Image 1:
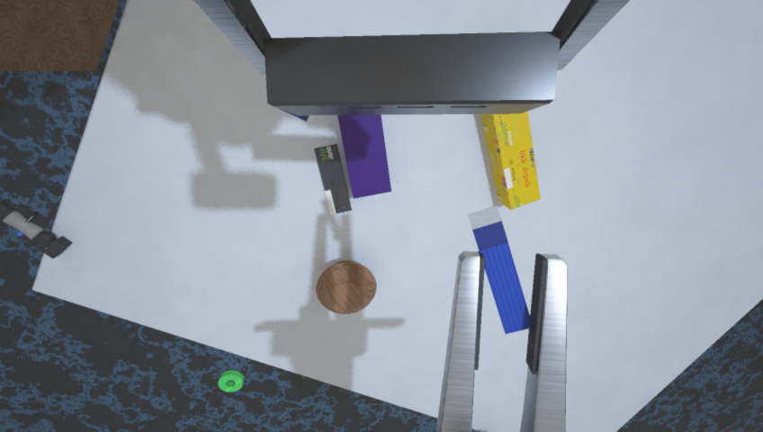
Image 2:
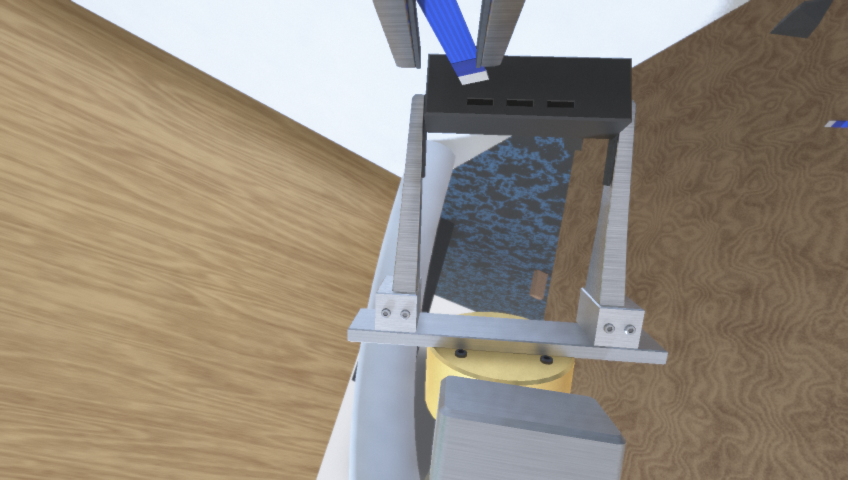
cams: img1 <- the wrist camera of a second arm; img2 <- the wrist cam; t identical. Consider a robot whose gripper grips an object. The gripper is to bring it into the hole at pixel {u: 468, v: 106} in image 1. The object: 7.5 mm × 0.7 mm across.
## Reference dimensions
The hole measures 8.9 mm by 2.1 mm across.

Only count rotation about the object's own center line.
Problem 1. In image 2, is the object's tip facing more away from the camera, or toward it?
Away
